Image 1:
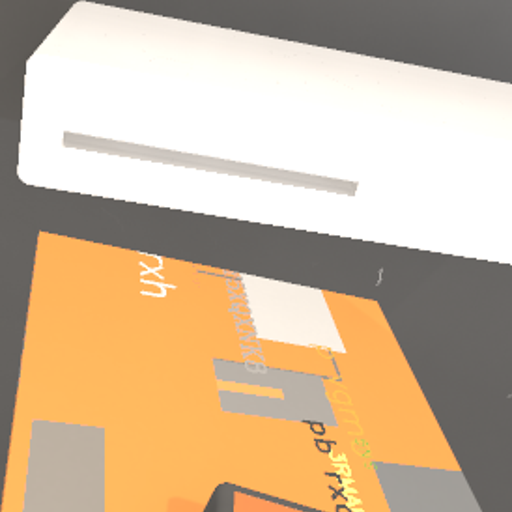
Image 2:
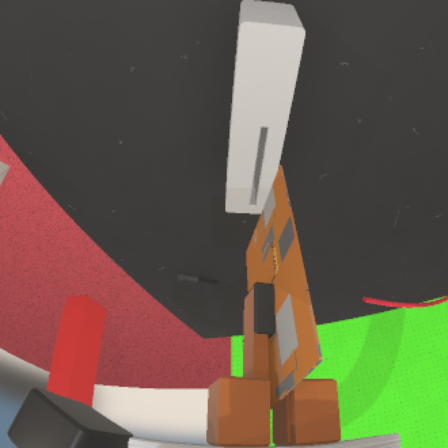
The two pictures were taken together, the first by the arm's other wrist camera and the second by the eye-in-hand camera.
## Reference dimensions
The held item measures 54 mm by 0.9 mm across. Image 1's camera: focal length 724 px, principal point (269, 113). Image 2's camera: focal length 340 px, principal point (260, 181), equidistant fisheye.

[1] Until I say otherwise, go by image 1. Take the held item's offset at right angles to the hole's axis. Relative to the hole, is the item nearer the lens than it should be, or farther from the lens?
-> Farther
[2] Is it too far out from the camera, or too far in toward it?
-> Too far out from the camera, 0.8 mm.
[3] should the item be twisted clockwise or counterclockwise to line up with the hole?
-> counterclockwise
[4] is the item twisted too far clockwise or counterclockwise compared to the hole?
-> clockwise
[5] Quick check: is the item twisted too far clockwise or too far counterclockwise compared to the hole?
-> clockwise
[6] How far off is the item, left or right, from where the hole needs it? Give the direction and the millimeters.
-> 2.7 mm right
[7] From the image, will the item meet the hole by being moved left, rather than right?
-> Yes
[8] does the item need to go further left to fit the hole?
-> yes
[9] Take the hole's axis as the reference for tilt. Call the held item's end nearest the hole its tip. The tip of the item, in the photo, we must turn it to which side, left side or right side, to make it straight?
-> right
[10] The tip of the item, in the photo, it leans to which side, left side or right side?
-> left
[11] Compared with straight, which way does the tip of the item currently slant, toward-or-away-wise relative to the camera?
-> Toward the camera
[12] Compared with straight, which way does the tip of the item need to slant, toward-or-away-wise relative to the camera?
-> Away from the camera
